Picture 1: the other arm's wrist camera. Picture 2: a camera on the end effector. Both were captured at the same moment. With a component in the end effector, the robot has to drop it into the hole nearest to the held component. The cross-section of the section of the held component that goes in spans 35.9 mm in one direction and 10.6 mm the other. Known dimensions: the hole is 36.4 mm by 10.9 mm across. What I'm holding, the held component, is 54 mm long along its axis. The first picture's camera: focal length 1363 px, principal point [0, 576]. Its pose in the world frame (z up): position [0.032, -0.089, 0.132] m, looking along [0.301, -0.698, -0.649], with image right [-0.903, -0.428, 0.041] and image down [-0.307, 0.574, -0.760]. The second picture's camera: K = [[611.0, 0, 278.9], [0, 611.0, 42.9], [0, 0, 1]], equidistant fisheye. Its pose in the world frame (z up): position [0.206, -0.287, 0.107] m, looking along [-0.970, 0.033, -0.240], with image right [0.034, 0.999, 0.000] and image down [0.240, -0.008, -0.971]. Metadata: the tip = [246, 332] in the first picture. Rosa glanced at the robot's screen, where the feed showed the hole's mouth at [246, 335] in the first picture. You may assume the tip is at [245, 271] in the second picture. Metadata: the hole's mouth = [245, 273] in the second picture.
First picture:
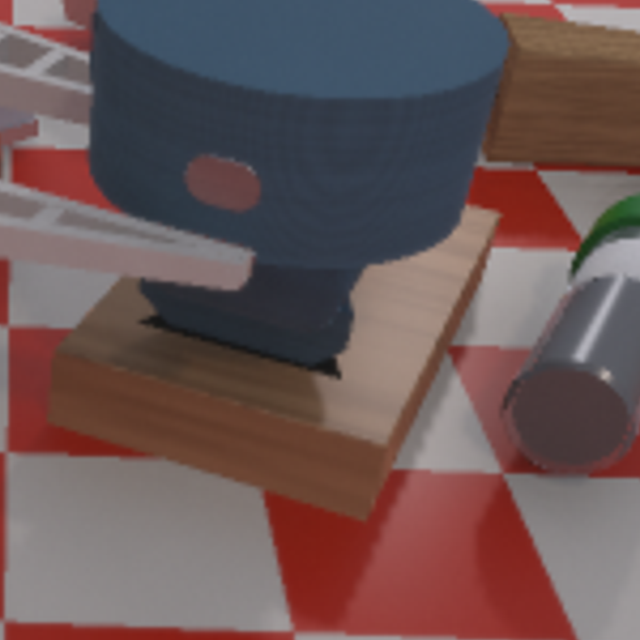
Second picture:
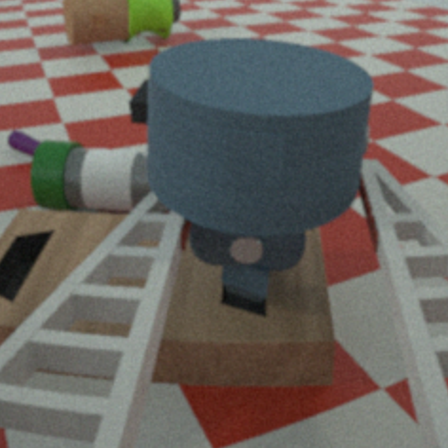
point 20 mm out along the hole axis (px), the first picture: [266, 226]
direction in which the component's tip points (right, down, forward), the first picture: [-0.01, 0.70, 0.71]
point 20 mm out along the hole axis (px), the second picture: [243, 205]
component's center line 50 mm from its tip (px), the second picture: [260, 85]
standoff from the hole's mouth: 0.6 mm
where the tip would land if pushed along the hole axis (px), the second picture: [245, 273]
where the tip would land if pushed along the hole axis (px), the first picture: [245, 335]
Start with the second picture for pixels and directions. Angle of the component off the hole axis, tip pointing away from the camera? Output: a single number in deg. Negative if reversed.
0
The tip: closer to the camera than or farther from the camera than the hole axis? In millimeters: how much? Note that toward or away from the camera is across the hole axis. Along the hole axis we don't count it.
closer, 0.1 mm
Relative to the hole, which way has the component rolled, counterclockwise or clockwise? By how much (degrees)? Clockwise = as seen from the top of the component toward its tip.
clockwise, 1°
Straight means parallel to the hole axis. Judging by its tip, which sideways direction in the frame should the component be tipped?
Right
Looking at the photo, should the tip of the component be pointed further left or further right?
It should be pointed further right.
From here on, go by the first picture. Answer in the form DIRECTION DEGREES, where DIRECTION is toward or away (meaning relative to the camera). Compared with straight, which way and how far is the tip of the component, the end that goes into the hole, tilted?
away 5
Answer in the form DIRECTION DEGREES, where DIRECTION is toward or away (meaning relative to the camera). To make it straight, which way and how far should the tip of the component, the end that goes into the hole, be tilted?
toward 5
